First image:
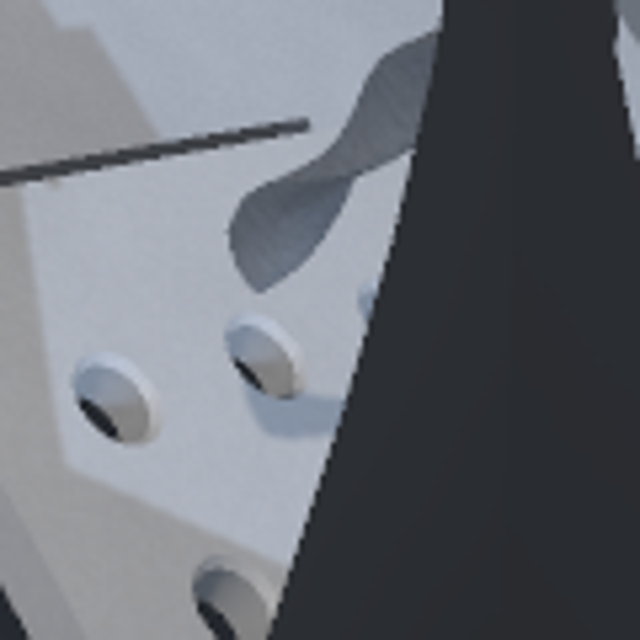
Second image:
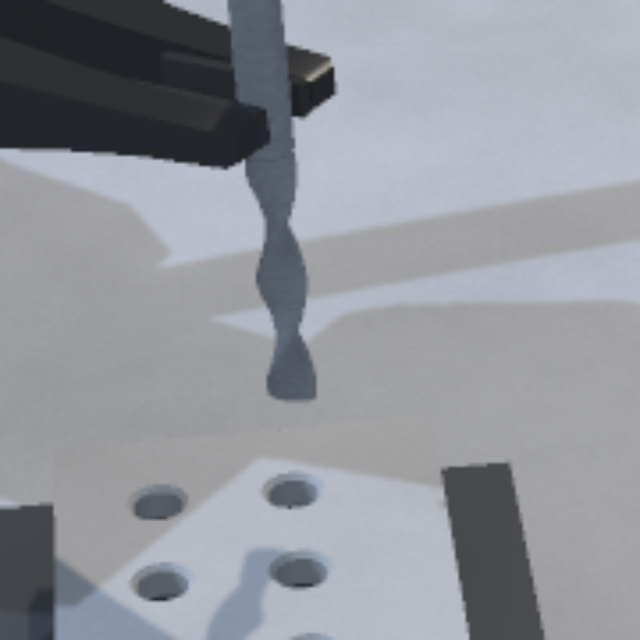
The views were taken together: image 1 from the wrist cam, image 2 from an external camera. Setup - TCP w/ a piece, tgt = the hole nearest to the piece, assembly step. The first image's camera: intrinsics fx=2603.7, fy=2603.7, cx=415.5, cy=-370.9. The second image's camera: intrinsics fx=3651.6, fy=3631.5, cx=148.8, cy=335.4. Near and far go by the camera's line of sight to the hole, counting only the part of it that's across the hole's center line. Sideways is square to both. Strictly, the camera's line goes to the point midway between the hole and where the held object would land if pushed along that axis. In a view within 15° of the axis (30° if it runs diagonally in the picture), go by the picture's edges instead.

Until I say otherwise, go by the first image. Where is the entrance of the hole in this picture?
[118, 398]
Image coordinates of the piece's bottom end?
[246, 257]
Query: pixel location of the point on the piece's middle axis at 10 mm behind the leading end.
[339, 164]
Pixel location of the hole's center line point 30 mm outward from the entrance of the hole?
[386, 119]
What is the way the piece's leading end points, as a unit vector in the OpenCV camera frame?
[-0.62, 0.69, 0.39]
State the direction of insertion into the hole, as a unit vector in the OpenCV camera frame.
[-0.60, 0.69, 0.40]
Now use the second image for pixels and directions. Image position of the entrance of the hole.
[292, 490]
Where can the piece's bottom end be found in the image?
[292, 395]
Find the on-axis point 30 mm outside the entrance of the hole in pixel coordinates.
[273, 270]
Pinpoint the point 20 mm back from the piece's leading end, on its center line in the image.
[278, 246]
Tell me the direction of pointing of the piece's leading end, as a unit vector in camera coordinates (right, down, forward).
[0.10, 0.83, 0.54]
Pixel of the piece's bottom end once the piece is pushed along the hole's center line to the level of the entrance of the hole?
[301, 496]
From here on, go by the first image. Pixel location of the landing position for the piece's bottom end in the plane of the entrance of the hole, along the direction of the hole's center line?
[126, 382]
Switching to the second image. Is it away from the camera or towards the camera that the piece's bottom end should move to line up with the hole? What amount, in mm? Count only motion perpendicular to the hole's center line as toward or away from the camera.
1 mm away
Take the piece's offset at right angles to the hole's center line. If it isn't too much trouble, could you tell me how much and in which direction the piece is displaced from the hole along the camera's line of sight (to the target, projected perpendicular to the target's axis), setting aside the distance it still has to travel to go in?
1 mm toward the camera
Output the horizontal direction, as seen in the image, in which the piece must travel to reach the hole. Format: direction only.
left
